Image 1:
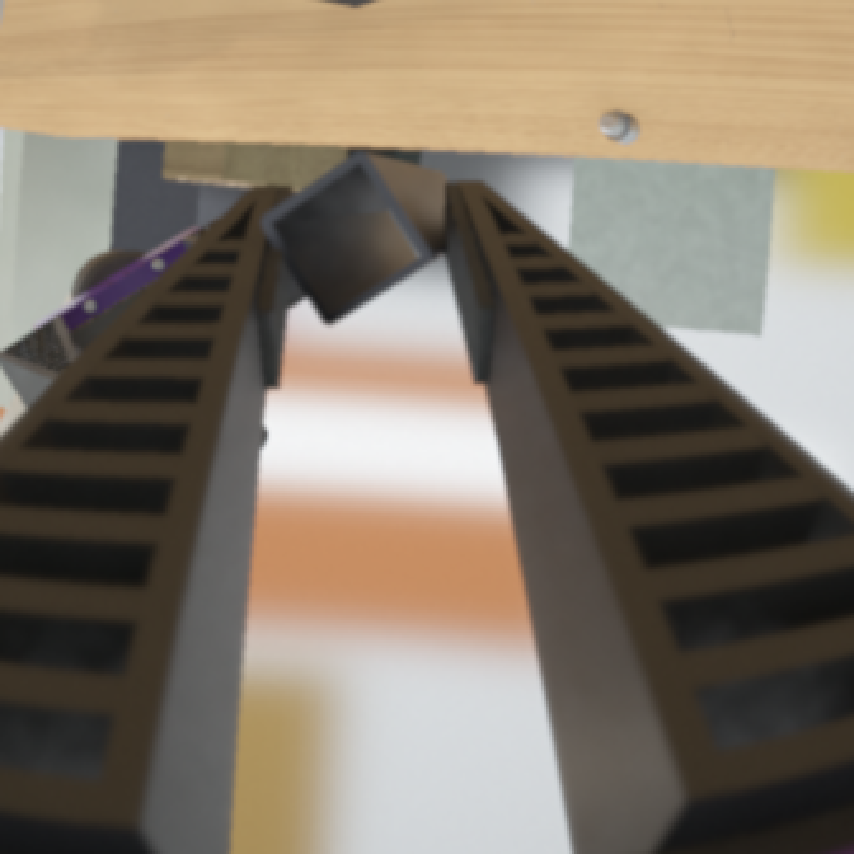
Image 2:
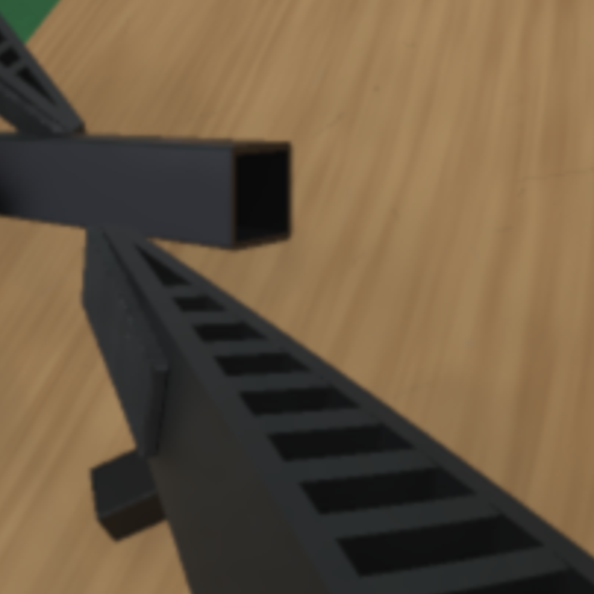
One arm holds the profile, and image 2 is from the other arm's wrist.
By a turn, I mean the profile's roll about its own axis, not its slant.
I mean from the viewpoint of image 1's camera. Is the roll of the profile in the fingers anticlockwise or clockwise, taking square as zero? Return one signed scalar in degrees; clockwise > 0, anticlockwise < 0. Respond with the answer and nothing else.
-32
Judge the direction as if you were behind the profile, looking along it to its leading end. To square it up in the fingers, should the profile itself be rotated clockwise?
yes
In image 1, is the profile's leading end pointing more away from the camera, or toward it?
away
